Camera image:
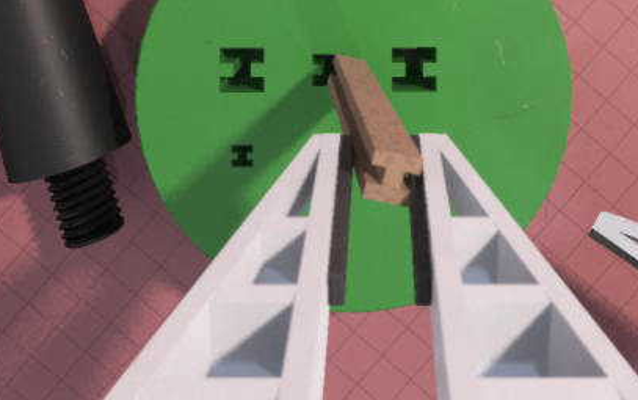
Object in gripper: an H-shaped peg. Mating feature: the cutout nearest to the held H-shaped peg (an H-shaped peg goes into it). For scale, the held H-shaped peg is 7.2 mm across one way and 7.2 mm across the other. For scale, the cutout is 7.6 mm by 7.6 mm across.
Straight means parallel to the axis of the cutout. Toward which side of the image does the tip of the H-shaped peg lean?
Left
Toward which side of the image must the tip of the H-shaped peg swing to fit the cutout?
Right
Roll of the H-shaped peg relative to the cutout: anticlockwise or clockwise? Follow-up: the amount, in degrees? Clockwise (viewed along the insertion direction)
clockwise, 15 degrees
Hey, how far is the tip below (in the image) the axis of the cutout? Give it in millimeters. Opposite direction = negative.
0.0
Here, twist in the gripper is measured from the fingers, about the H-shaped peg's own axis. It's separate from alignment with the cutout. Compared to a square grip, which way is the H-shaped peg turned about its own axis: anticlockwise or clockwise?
clockwise
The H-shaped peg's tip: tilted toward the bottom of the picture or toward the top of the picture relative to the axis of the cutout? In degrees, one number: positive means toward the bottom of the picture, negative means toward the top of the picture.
-2
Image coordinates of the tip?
[346, 71]
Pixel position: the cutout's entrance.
[328, 69]
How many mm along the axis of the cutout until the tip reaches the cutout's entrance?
Unclear from nearly end-on: about 0 to 18 mm. A side view would settle it.
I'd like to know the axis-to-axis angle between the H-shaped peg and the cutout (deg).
7 degrees
